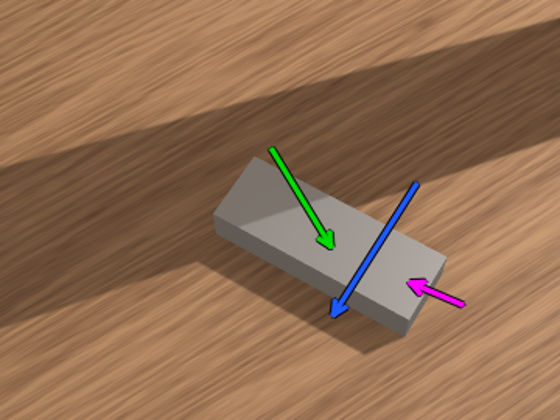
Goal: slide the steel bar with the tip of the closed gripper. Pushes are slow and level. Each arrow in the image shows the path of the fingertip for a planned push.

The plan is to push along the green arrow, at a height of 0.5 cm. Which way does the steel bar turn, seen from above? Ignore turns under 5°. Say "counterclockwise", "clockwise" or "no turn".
counterclockwise
